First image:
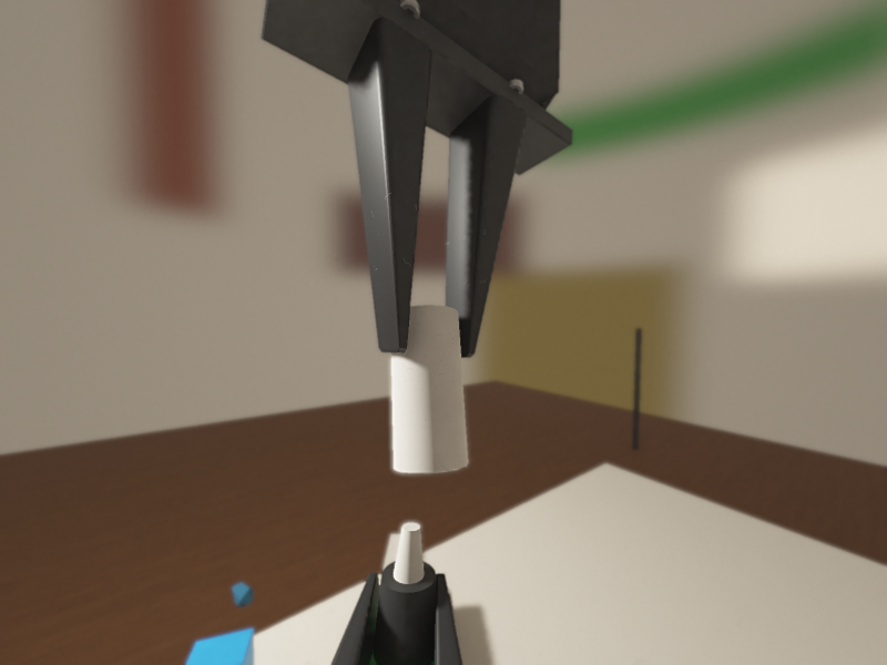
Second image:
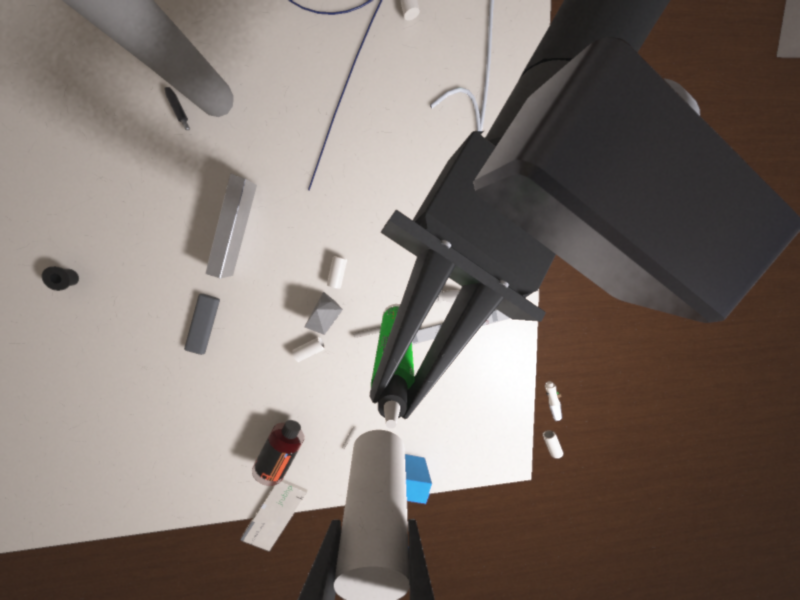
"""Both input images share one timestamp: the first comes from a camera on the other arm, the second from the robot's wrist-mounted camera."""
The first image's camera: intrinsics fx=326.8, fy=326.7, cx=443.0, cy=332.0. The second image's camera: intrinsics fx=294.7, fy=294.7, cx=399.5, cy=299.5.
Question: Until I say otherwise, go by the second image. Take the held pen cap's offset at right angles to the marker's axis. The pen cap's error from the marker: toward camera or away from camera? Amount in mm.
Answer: Toward camera, 1.3 mm.

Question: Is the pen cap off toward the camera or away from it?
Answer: toward

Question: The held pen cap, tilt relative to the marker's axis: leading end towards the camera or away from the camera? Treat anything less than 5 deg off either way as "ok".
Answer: towards

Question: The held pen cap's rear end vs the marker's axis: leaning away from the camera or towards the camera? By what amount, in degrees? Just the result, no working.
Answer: away, 8 deg

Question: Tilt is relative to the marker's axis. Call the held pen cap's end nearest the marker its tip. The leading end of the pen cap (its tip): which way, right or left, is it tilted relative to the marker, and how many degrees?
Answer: Left, 2°

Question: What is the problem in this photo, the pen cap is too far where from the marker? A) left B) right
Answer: A

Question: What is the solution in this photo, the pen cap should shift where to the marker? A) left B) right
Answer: B

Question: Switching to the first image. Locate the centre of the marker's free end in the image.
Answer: x=411, y=526

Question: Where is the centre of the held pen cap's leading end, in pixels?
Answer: x=431, y=466

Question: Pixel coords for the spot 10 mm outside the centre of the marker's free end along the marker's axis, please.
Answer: x=413, y=482

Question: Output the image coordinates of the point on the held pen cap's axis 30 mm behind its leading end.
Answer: x=425, y=345

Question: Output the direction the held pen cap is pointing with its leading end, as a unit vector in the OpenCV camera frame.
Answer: [0.06, 0.98, -0.21]

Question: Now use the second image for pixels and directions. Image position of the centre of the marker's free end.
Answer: x=391, y=424

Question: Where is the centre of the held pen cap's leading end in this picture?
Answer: x=378, y=447

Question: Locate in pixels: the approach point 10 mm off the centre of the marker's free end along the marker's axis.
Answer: x=390, y=443

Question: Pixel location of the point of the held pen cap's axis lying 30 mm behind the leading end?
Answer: x=374, y=546

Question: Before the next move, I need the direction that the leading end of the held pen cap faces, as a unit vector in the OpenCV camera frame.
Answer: [-0.02, -0.42, 0.91]

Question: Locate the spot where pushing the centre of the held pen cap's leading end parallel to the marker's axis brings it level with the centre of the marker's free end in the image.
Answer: x=381, y=420

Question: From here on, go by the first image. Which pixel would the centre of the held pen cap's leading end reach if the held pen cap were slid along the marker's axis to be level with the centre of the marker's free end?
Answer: x=428, y=525

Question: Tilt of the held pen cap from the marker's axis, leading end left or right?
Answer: right

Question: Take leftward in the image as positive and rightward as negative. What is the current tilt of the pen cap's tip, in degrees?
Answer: -5°
